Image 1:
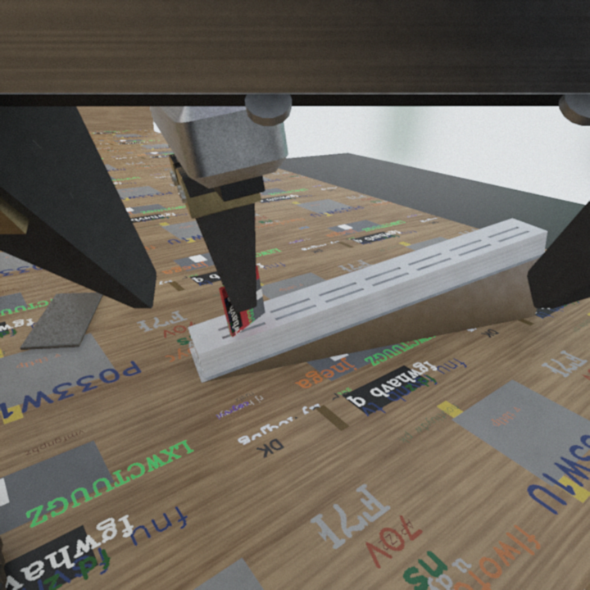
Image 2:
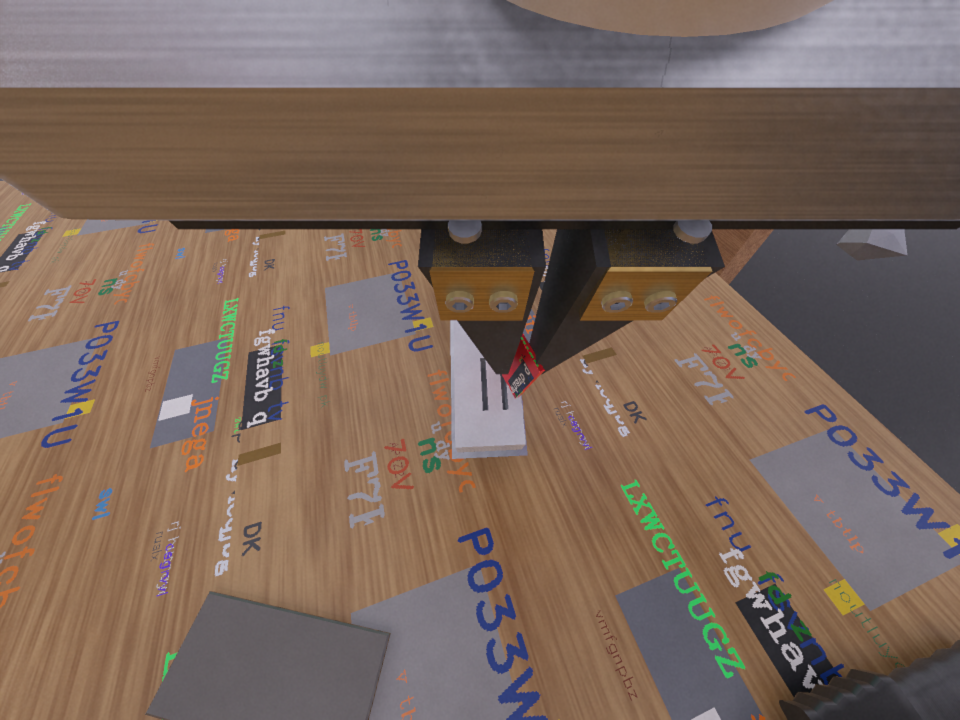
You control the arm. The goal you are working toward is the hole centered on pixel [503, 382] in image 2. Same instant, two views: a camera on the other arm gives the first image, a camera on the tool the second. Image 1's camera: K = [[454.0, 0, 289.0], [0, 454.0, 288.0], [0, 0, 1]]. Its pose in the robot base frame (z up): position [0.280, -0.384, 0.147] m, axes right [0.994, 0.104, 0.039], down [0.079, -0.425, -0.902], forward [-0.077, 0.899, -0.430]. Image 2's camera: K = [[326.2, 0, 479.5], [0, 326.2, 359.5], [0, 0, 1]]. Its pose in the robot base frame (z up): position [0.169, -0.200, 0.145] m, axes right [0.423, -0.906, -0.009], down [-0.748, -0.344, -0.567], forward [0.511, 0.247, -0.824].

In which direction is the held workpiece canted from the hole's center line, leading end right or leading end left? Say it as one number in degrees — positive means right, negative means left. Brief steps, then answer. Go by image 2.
Leading end at (503, 373)
30 mm back along its center line: (523, 343)
If it were straight, that would be at (509, 343)
The difference has a component of 13.7 px right
At about 2.88 px/mm, that's 13.7 / 2.88 = 4.8 mm
Its back end leans asin(4.8 / 30) = 9° that way, so its leading end points left
Answer: -9
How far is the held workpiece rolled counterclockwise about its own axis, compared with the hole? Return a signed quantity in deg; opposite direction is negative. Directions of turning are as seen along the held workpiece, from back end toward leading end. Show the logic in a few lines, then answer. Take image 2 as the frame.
Across its leading end, its midline runs from (491, 350) to (517, 398)
Matched to the hole, that would run from (501, 348) to (505, 400)
So it's rolled about 24° counterclockwise
Answer: 24
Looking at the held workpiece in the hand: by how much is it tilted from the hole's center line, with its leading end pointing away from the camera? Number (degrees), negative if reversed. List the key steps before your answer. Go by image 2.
Leading end at (503, 373)
30 mm back along its center line: (523, 343)
If it were straight, that would be at (509, 343)
The difference has a component of 2.9 px away from the camera
At about 2.57 px/mm, that's 2.9 / 2.57 = 1.1 mm
Its back end leans asin(1.1 / 30) = 2° that way, so its leading end points towards the camera
Answer: -2
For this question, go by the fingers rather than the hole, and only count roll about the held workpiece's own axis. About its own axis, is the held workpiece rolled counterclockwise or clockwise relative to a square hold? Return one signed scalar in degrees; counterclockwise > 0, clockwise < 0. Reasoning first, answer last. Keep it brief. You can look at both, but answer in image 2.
Across its leading end, its midline runs from (491, 350) to (517, 398)
Square in the fingers, that would run from (502, 348) to (504, 400)
So it's rolled about 27° counterclockwise
Answer: 27
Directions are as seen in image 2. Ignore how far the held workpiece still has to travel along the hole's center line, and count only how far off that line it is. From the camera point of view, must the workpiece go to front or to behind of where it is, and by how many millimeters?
To front, 2.9 mm
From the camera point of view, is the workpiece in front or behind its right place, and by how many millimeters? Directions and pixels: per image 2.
Behind, 2.9 mm
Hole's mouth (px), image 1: (243, 330)
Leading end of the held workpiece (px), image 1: (248, 324)
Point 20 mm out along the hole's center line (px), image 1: (236, 298)
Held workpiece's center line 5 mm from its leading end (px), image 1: (246, 317)
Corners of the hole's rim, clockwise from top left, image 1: (221, 336), (264, 321), (265, 324), (222, 339)
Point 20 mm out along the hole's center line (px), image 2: (507, 365)
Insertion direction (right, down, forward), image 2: [0.00, 0.39, 0.92]
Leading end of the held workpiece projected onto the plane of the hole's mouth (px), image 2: (503, 376)
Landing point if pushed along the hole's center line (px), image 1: (249, 328)
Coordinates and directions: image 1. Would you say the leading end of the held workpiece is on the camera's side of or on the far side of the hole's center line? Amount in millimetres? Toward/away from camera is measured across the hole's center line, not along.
0.4 mm to the far side
